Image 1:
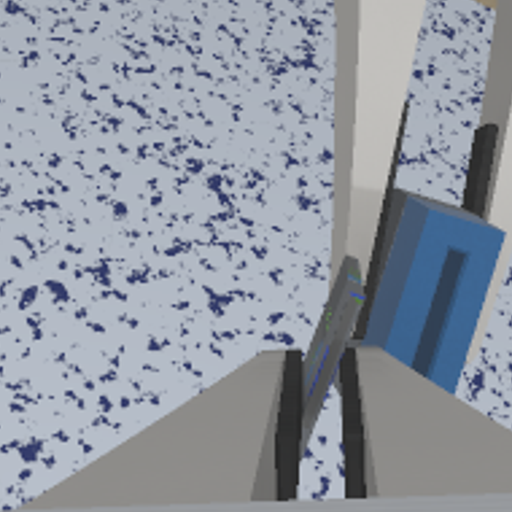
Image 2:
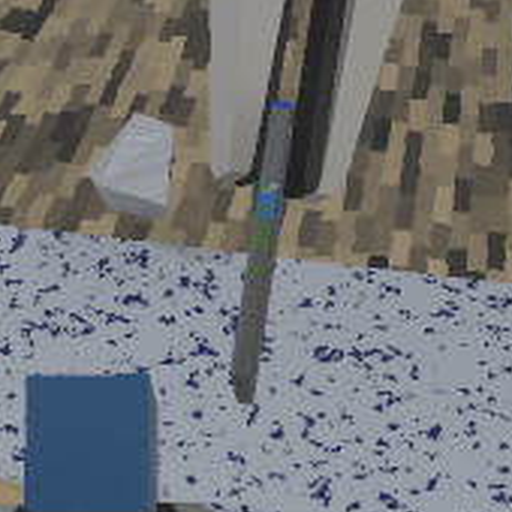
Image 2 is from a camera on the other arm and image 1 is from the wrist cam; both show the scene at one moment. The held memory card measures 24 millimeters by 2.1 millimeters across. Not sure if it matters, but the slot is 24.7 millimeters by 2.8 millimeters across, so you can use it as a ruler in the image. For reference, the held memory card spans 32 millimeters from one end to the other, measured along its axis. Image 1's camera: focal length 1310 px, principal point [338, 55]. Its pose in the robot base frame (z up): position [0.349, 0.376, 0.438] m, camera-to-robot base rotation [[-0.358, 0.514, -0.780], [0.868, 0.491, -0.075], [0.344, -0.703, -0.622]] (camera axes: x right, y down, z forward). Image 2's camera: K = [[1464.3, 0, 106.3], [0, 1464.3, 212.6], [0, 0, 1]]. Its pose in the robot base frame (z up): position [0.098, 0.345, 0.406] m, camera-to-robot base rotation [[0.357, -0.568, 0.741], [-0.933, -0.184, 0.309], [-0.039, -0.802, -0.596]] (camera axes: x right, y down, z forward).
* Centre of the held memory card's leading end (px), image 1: [322, 331]
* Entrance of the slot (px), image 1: [433, 329]
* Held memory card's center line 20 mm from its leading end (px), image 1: [322, 362]
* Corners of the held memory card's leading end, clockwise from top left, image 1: [345, 253], [358, 259], [299, 409], [286, 404]
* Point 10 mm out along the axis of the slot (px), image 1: [450, 346]
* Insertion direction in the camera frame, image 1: [-0.18, -0.04, 0.98]
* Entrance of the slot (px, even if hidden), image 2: [98, 392]
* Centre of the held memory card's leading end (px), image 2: [241, 391]
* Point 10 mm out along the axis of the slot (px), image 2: [98, 306]
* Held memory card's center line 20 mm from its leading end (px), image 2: [267, 227]
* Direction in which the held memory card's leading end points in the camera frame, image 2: [-0.18, 0.96, -0.23]
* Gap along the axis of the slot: 1 mm
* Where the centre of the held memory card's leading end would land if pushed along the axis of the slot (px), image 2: [242, 396]
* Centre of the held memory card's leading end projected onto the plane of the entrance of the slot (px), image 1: [321, 330]
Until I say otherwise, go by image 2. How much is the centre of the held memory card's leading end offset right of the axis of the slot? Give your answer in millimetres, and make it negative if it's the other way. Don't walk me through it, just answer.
17
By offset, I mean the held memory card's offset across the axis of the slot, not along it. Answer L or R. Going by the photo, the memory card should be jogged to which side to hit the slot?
L
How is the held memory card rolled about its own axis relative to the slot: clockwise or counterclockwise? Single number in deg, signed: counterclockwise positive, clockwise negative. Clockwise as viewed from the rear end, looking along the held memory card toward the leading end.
-4
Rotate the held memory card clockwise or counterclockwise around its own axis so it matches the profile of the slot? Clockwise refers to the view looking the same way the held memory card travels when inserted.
Counterclockwise
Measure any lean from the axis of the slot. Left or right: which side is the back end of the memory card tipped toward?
Right
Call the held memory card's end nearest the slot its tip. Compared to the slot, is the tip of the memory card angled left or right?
Left.
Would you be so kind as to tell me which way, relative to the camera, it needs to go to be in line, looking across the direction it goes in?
Toward the camera
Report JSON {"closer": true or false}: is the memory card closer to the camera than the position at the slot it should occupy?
{"closer": false}
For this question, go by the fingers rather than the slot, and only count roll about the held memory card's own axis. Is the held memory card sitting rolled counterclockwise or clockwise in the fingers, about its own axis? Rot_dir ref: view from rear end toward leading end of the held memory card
Clockwise
